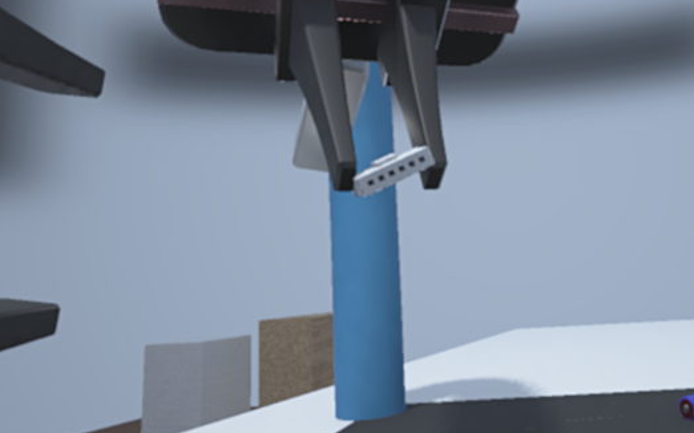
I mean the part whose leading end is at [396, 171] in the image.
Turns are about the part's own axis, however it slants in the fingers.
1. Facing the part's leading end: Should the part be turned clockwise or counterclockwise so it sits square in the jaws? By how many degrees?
25° clockwise
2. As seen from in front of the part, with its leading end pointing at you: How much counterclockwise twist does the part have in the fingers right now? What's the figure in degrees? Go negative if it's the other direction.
25
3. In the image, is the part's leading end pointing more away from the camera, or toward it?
Toward
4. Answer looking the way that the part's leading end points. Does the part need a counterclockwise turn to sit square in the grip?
Yes
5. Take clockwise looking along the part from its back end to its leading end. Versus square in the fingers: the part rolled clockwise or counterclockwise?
Clockwise
